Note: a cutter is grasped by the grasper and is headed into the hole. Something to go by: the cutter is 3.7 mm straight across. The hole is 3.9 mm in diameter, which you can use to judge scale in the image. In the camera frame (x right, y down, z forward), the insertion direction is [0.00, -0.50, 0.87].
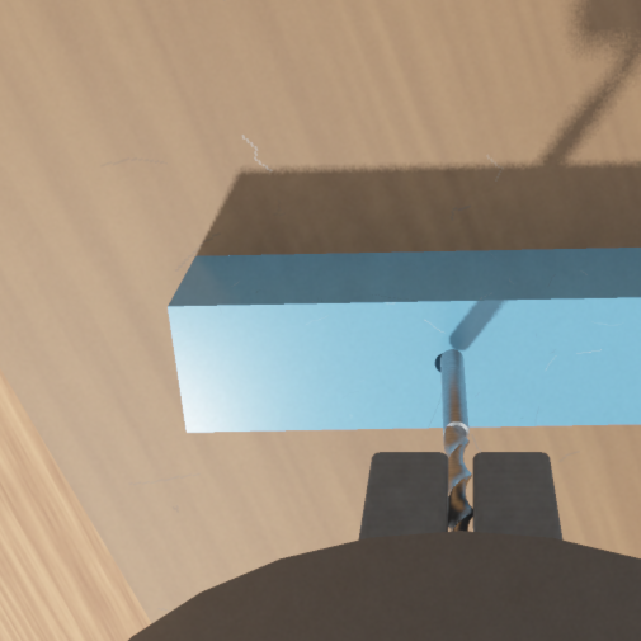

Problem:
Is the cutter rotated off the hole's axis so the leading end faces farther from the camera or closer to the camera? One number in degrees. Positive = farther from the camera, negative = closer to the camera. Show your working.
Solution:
If it were straight, the cutter would be seen about 25° from end-on
It's seen about 25° from end-on
Its tail end leans 25 - 25 = 0°
=> 0
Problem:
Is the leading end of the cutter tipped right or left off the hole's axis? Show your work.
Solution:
Leading end at (452, 358)
30 mm back along its center line: (457, 450)
If it were straight, that would be at (450, 449)
The difference has a component of 7.0 px right
At about 7.22 px/mm, that's 7.0 / 7.22 = 1.0 mm
Its tail end leans asin(1.0 / 30) = 2° that way, so its leading end points left
=> left
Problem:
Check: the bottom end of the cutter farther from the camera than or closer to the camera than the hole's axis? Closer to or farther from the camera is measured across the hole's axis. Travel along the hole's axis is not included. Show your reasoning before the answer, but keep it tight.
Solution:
Leading end at (452, 358), hole at (446, 363)
Gap along the axis ≈ 2.8 mm
Pushed straight in, it lands at (452, 351)
Its miss has a component of 11.8 px closer to the camera
Scale that way ≈ 5.62 px/mm
Offset = 11.8 / 5.62 = 2.1 mm
=> closer
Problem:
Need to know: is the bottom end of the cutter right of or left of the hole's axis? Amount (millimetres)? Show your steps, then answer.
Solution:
Leading end at (452, 358), hole at (446, 363)
Gap along the axis ≈ 2.8 mm
Pushed straight in, it lands at (452, 351)
Its miss has a component of 5.2 px right
Scale that way ≈ 6.16 px/mm
Offset = 5.2 / 6.16 = 0.8 mm
=> right, 0.8 mm
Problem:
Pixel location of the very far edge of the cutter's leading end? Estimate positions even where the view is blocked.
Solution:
(451, 369)
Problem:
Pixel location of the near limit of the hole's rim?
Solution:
(446, 352)
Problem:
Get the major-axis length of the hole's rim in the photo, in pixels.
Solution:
24 px
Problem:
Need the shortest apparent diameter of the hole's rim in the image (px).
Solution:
22 px
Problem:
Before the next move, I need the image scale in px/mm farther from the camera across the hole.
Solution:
5.6
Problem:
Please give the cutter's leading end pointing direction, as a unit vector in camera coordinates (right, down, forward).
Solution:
[-0.03, -0.50, 0.86]
